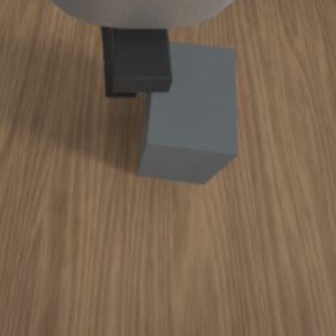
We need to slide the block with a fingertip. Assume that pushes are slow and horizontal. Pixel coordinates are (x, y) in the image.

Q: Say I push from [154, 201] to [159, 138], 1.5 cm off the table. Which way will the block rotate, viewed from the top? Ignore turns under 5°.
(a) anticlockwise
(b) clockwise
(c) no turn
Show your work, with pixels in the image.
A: In the image, it goes mostly up.
The center of mass is at [182, 117]. Projected to the push's height, it's at [177, 126].
The push's line passes left of the center of mass.
Pushing up, left of the center of mass, turns it clockwise.
Answer: b
